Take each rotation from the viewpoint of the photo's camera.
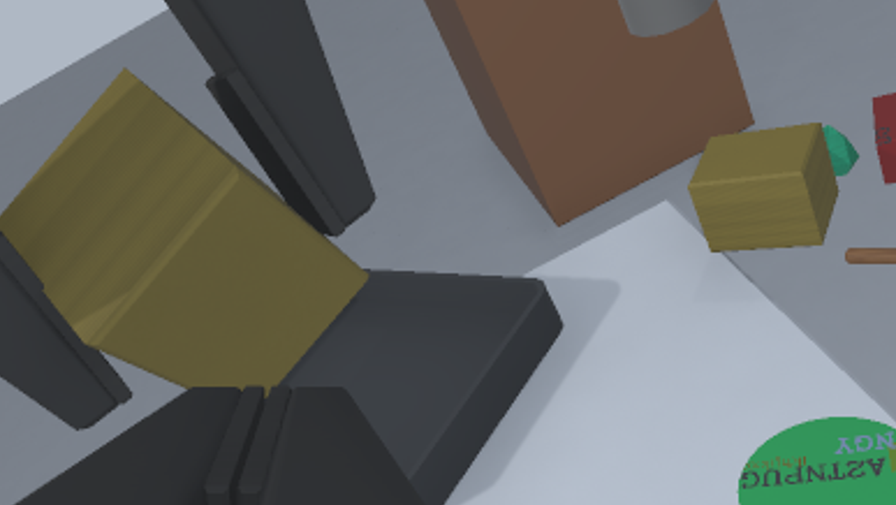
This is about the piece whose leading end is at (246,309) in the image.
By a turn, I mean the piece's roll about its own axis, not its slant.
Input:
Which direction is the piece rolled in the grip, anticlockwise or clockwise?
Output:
Anticlockwise
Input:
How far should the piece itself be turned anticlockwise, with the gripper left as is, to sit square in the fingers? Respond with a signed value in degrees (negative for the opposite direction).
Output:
-18
